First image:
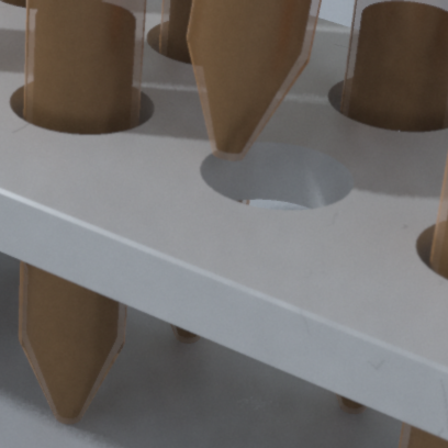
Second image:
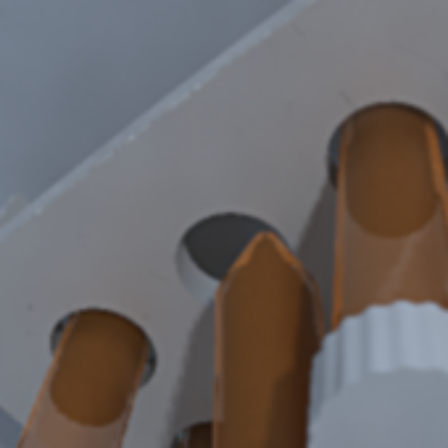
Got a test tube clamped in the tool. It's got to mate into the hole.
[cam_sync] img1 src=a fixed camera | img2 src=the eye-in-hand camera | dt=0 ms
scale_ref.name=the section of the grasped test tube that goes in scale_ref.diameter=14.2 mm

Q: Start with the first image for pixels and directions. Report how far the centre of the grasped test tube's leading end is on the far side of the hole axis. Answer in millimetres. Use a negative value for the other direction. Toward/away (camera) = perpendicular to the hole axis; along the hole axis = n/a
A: 2.8
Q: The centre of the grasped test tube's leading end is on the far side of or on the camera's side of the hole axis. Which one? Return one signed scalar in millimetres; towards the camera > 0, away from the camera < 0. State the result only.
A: -2.8
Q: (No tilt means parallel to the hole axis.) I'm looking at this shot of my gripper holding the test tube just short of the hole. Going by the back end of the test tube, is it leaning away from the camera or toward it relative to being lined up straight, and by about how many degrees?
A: Away from the camera, 8°
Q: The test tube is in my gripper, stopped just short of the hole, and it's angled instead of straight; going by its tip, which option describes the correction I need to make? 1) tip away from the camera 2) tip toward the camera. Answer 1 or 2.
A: 1
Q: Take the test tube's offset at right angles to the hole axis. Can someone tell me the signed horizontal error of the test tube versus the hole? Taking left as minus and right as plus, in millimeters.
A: -5.9 mm
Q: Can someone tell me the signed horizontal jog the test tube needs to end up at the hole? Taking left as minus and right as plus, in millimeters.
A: +5.9 mm
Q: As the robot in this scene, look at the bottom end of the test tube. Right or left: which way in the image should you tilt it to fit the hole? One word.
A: right
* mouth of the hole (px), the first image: [276, 174]
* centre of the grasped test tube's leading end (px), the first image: [227, 156]
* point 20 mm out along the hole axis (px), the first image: [295, 8]
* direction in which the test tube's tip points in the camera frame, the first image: [-0.16, 0.89, 0.43]
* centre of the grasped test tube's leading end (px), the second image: [265, 241]
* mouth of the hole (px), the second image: [234, 264]
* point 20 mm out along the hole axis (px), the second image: [218, 345]
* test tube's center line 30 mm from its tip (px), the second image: [272, 393]
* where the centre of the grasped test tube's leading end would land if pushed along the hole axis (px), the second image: [265, 239]
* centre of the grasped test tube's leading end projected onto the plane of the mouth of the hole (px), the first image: [227, 159]
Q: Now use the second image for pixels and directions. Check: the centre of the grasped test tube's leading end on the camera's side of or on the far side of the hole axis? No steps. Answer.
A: camera's side
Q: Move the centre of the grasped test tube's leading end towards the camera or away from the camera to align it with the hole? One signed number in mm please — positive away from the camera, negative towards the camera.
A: 5.3
